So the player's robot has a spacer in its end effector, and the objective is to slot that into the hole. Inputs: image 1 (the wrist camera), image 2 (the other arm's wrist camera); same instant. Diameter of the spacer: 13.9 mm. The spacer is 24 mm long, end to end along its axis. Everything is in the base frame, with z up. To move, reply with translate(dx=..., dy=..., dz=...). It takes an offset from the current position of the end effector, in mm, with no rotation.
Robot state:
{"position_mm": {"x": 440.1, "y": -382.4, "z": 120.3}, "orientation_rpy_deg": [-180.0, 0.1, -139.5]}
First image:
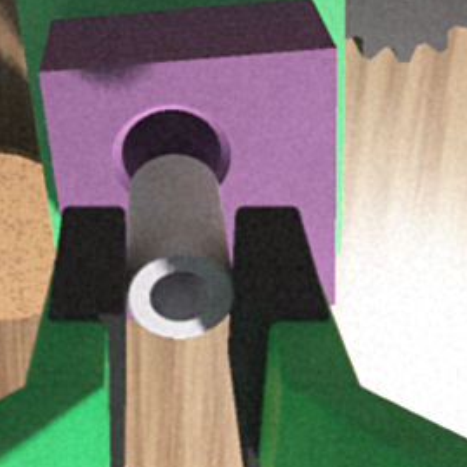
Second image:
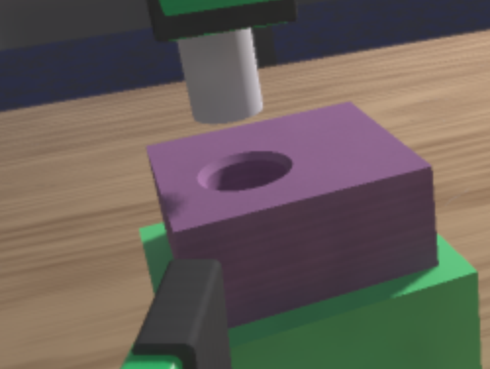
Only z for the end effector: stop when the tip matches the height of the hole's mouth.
translate(dx=0.0, dy=0.0, dz=-13.1)
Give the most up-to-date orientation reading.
[-180.0, 0.1, -139.5]
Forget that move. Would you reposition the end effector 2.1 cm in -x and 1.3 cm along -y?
translate(dx=-21.0, dy=-13.0, dz=0.0)
